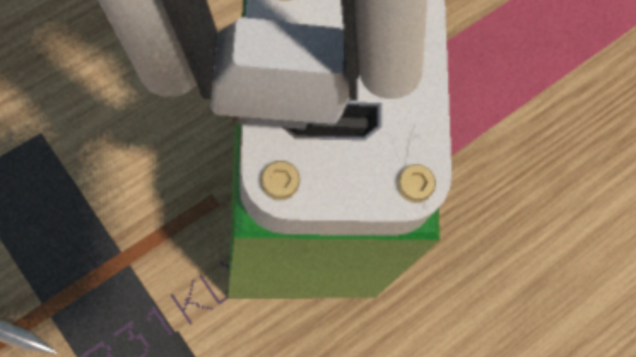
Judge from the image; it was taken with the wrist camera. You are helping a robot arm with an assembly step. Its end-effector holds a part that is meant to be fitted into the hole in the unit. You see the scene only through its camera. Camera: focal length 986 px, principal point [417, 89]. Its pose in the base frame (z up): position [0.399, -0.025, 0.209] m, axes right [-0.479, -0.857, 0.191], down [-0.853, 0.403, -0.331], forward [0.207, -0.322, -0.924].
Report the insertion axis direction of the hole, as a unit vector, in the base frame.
[0.00, 0.00, -1.00]

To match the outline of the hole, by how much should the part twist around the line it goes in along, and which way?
Anticlockwise, 2°.

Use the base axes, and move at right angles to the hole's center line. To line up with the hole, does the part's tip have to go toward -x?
yes

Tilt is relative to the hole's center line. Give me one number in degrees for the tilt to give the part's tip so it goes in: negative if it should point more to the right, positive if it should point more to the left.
-2°

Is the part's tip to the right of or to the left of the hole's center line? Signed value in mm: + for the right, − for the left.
-8

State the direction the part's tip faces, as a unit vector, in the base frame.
[0.03, 0.01, -1.00]

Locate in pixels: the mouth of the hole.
[330, 120]

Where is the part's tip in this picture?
[271, 112]

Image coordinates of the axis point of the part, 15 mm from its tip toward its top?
[281, 78]

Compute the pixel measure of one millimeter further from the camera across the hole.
6.4

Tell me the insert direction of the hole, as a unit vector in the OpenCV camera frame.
[-0.19, 0.33, 0.92]

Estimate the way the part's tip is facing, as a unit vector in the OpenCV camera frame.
[-0.22, 0.32, 0.92]

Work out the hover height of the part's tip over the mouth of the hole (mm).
2

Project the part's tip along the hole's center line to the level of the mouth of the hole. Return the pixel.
[271, 115]

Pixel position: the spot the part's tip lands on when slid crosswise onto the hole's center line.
[331, 116]
